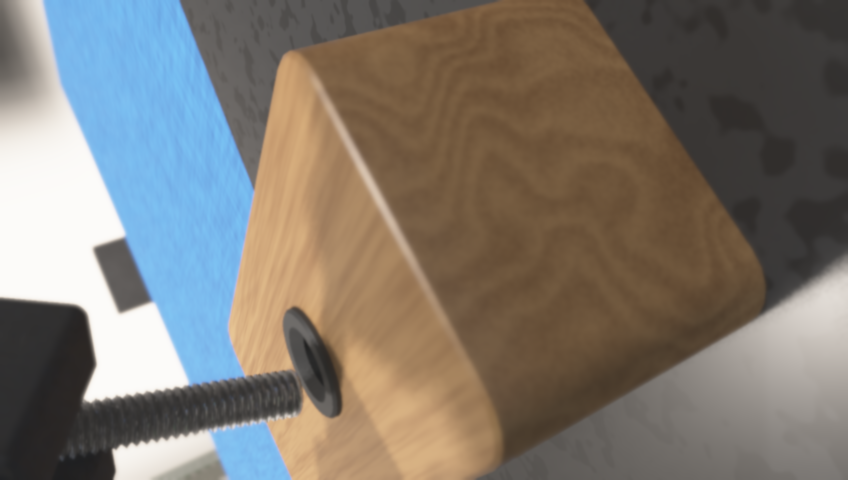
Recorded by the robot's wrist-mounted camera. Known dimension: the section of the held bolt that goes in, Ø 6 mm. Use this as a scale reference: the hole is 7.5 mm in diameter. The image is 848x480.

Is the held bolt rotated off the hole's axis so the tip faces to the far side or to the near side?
far side

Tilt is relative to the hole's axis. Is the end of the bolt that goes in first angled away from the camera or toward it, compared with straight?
away

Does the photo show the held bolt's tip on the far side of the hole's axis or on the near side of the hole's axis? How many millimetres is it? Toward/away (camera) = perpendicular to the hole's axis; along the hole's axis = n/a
2.0 mm to the near side

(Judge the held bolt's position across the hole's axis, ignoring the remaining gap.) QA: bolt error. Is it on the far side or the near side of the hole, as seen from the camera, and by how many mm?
Near side, 2.0 mm

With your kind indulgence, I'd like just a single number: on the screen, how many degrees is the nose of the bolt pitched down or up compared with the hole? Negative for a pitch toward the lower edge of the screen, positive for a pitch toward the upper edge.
-14.2°
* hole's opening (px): (306, 364)
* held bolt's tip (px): (294, 392)
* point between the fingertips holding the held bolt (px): (24, 391)
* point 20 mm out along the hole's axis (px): (148, 434)
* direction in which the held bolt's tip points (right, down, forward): [0.84, -0.04, 0.55]
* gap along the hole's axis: 3.3 mm
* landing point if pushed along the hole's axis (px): (318, 381)
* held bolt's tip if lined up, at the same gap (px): (283, 375)
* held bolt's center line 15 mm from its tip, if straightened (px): (172, 447)
